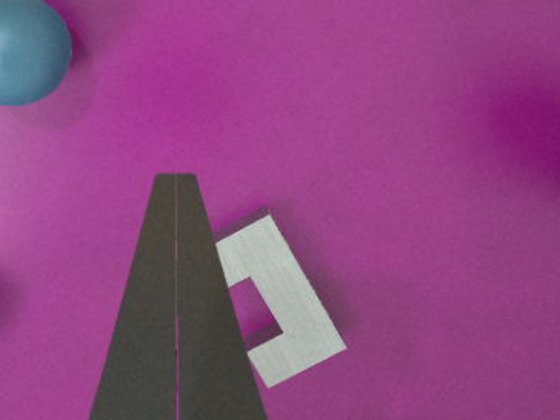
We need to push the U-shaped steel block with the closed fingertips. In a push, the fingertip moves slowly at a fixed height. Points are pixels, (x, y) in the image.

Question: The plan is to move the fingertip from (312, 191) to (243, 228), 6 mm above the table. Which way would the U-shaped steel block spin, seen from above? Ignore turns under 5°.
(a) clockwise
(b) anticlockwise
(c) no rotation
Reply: b
